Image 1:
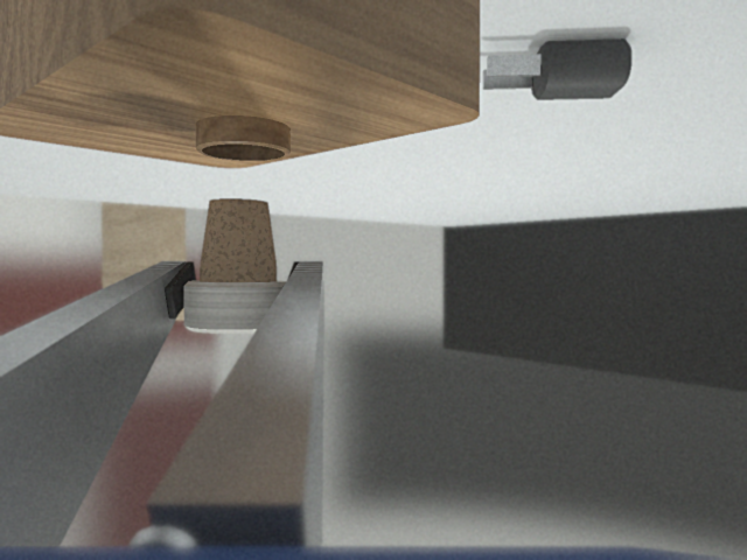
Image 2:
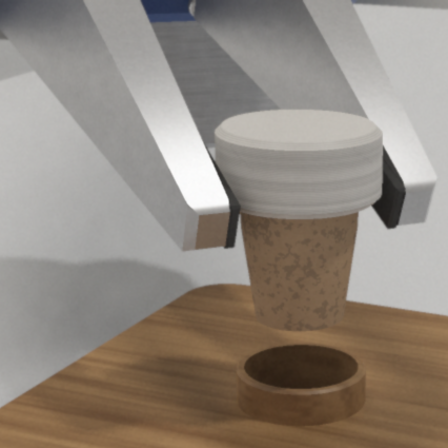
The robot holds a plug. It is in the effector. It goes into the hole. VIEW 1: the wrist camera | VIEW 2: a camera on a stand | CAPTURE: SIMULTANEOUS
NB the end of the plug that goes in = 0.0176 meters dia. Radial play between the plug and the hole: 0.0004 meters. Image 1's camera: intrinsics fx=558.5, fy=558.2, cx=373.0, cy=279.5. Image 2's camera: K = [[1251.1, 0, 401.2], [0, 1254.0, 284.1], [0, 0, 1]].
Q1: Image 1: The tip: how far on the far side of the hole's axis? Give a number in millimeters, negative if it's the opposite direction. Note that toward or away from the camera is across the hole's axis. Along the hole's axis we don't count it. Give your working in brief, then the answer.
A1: Image 1: tip at (239, 201), hole at (243, 152)
Image 2: tip at (299, 315), hole at (301, 366)
Let g be the gap along the axis, d the offset away from image 1's camera, and s the offset to the right in image 1
s ≈ -1.2 mm
In image 1 it looks 11.3 mm out along the axis: 0.98 g + 0.19 d = 11.3
In image 2 it looks 7.8 mm out along the axis: 0.92 g - 0.38 d + 0.07 s = 7.8
Solving: g = 10.6 mm, d = 4.9 mm
So: 4.9

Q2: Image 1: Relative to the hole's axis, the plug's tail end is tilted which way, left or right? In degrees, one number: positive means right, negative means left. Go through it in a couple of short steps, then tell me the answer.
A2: Tip at (239, 201)
20 mm back along its center line: (239, 286)
If it were straight, that would be at (239, 286)
The difference has a component of 0.6 px left
At about 4.35 px/mm, that's 0.6 / 4.35 = 0.1 mm
Its tail end leans asin(0.1 / 20) = 0° that way
So: 0
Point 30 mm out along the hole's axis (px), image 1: (244, 285)
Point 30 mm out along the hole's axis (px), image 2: (302, 184)
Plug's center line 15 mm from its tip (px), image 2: (299, 222)
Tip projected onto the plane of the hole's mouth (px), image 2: (299, 378)
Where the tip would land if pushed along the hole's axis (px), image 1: (238, 156)

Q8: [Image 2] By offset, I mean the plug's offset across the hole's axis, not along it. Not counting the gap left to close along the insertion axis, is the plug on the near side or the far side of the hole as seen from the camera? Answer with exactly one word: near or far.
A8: near

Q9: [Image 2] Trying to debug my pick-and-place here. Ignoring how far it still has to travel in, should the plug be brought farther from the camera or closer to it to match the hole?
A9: Farther
